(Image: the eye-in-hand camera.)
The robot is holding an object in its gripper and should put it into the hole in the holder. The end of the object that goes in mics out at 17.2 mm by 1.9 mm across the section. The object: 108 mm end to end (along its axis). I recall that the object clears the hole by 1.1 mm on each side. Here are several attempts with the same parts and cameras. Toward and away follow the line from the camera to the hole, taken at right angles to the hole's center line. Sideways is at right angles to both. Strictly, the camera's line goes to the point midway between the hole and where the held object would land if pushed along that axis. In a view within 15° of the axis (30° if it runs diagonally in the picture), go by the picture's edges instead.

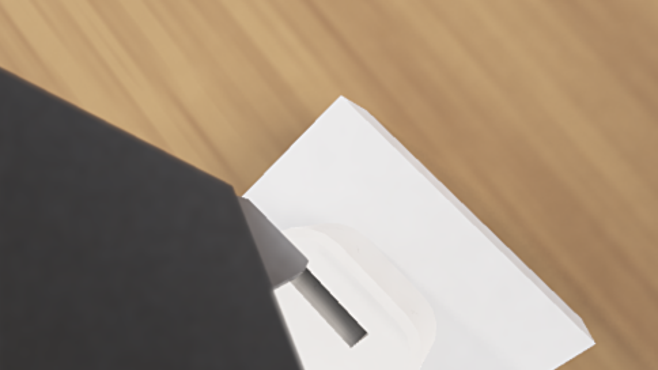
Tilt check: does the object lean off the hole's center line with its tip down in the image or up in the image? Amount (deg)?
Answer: 2.4° up
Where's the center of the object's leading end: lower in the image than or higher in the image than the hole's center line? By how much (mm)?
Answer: 12.6 mm higher
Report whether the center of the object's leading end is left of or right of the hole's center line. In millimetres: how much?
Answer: 6.4 mm left
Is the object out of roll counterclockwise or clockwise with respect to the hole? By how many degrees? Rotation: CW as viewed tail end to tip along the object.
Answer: 0.9° counterclockwise
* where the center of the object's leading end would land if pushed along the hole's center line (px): (292, 228)

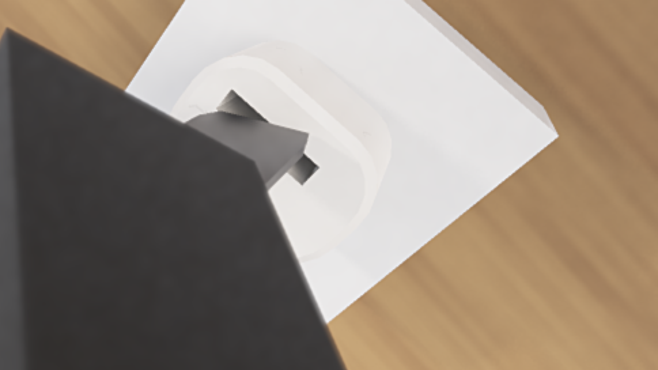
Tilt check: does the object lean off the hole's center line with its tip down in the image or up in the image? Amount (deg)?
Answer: 0.6° up
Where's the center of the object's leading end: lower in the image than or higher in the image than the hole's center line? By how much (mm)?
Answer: 2.2 mm higher
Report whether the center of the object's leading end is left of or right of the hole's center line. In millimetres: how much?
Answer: 0.8 mm left
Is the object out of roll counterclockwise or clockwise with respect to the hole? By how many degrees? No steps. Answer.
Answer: 26.1° counterclockwise
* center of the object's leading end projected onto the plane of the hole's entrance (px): (264, 123)

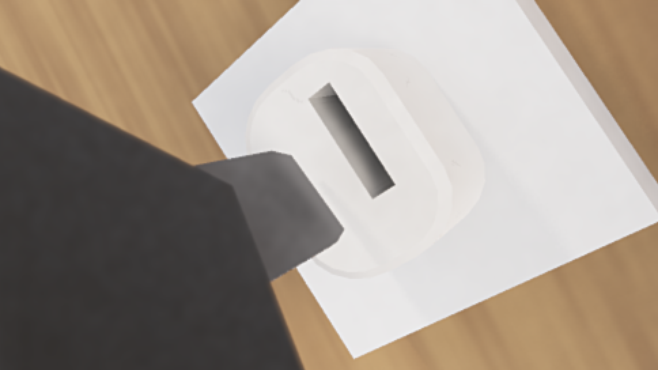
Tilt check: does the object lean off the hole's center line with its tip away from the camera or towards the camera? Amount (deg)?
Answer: 2.9° away
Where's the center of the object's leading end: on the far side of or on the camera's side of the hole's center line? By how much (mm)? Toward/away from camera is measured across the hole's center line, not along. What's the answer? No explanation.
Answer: 5.9 mm to the far side
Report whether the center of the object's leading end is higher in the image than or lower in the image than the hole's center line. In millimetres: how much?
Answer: 5.9 mm lower
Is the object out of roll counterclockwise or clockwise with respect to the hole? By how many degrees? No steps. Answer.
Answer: 3.0° counterclockwise
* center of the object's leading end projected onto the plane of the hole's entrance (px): (325, 189)

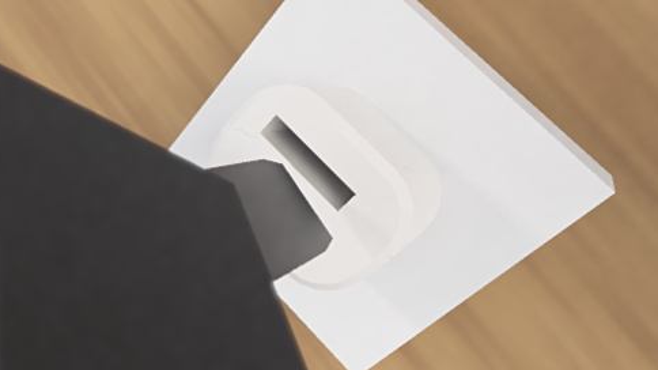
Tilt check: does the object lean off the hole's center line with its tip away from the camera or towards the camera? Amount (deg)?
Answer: 0.9° away
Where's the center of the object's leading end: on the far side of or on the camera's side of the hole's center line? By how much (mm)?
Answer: 0.5 mm to the camera's side
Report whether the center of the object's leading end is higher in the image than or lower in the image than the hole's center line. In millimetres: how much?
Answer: 6.2 mm lower
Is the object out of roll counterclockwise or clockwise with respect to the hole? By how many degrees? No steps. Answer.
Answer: 9.7° clockwise
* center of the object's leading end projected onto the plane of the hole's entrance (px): (318, 197)

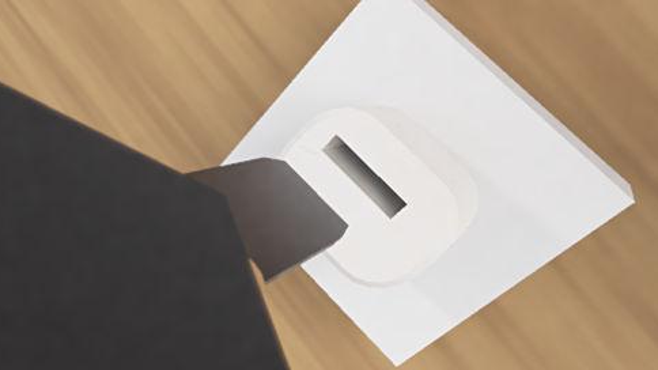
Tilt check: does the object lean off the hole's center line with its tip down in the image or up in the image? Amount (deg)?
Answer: 0.0°
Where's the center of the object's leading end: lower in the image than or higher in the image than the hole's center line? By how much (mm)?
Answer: 0.0 mm
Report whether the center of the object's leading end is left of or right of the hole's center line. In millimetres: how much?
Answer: 0.0 mm
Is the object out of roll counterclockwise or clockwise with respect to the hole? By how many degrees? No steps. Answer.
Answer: 0.0°
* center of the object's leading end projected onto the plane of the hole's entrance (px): (363, 176)

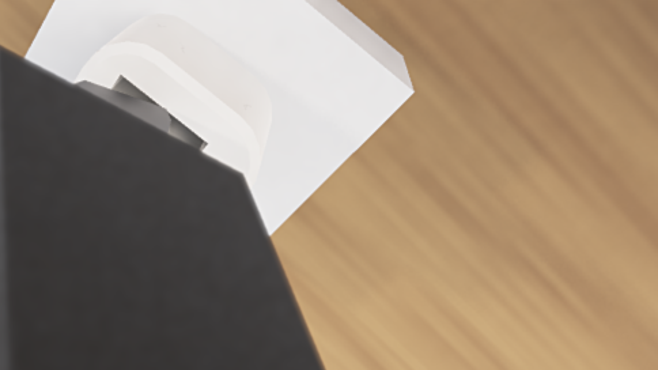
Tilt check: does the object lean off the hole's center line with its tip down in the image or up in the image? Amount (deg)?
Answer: 2.7° down
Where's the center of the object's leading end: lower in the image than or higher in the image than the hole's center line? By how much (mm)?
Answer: 3.8 mm higher
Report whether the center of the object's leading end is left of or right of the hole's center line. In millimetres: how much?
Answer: 5.6 mm left
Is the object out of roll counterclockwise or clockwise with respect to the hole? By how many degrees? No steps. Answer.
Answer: 16.7° counterclockwise
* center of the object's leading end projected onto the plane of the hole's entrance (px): (128, 93)

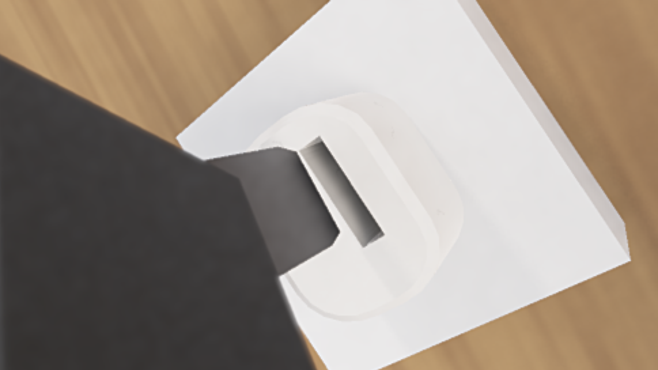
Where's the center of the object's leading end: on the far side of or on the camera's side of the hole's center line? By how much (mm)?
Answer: 2.1 mm to the far side
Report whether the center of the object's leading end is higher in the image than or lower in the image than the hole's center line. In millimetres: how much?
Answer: 2.0 mm higher
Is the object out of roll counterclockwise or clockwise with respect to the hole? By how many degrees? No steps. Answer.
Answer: 3.4° clockwise
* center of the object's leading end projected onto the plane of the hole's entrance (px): (323, 188)

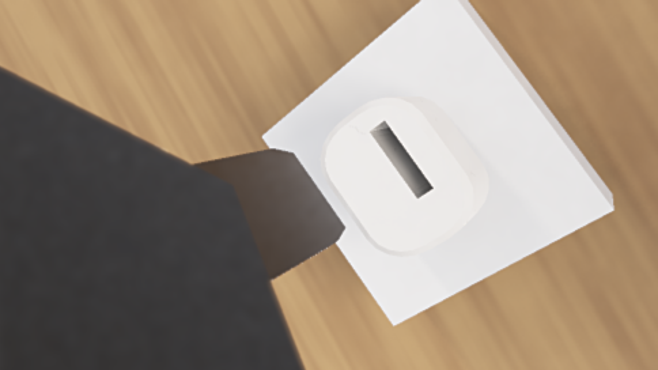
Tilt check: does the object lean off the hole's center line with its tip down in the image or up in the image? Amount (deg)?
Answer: 0.2° up
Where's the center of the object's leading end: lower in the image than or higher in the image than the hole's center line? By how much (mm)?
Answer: 0.0 mm
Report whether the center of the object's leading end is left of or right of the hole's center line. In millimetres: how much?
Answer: 0.3 mm right
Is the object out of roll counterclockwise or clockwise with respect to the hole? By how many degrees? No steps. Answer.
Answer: 0.0°
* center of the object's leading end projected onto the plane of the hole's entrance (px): (402, 159)
